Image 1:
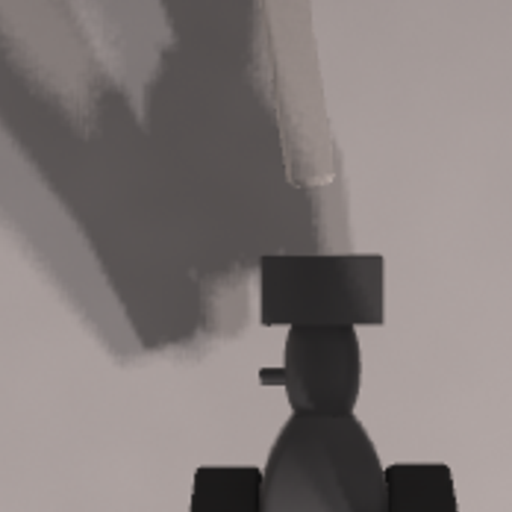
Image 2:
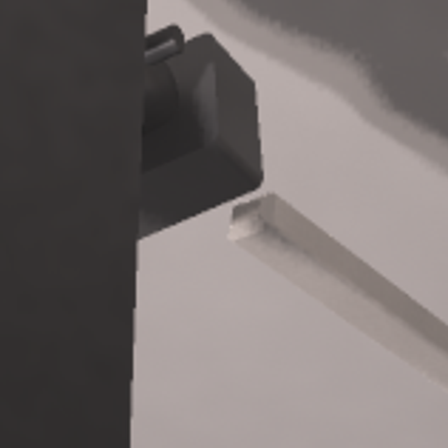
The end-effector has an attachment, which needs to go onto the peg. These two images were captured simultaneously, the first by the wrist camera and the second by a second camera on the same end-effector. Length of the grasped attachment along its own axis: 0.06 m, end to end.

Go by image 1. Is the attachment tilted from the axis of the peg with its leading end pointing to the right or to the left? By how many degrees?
right, 8.3°
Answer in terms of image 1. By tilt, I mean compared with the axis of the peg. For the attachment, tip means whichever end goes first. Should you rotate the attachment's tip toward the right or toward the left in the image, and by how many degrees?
Toward the left, 8.3°
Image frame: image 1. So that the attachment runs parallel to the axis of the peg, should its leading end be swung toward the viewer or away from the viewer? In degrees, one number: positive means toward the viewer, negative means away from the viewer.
2.5
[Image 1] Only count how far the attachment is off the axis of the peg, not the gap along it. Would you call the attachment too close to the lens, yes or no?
No
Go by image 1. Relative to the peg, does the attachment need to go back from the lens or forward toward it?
Forward toward the lens, 1 mm.
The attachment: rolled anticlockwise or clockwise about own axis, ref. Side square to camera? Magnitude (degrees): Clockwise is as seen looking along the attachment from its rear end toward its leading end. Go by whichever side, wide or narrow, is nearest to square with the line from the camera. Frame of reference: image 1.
clockwise, 0.4°
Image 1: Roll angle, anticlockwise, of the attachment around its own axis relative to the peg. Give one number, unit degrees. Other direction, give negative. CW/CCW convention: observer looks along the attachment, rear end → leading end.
10.4
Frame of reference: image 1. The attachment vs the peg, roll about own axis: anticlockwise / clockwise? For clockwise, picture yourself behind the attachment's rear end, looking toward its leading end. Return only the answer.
anticlockwise
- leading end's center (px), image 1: (321, 254)
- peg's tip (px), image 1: (312, 186)
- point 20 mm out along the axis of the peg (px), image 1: (333, 322)
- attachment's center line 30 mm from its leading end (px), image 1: (323, 455)
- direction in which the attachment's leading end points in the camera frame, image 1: [-0.01, -0.99, -0.15]
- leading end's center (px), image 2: (192, 160)
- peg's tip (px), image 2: (245, 211)
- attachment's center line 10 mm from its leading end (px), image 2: (143, 113)
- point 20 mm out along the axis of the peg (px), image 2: (130, 127)
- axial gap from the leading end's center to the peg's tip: 10 mm
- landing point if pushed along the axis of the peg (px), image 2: (247, 201)
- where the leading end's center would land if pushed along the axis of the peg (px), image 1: (310, 186)
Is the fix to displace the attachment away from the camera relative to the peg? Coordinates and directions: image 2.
No
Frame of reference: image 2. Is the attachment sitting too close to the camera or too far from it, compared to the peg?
Too far
